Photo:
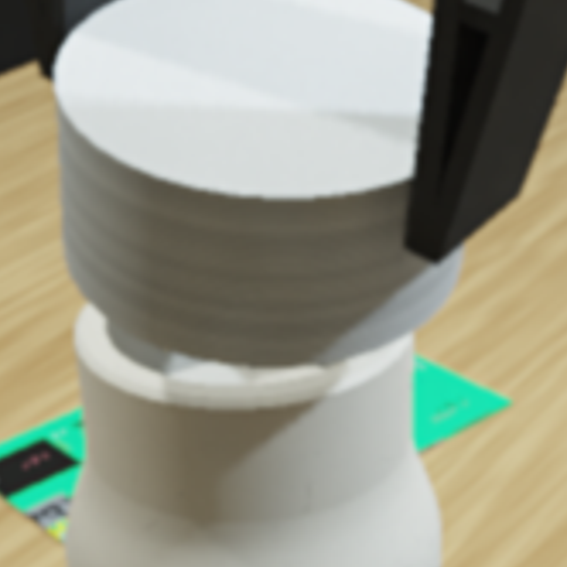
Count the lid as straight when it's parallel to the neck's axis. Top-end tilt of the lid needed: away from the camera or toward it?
The top end needs tilting 12° away from the camera.

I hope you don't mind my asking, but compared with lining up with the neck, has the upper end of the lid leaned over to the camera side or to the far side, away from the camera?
Camera side

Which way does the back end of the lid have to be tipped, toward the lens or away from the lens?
Away from the lens

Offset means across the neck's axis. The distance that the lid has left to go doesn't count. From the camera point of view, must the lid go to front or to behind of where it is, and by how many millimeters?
To behind, 8 mm

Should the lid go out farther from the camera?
Yes

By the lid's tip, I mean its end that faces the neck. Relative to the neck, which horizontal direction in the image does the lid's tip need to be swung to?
Right

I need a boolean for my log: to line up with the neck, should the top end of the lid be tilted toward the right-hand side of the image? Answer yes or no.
no

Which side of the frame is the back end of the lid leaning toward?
Right

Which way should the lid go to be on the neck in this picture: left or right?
left

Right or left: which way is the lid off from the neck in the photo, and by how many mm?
Right, 3 mm
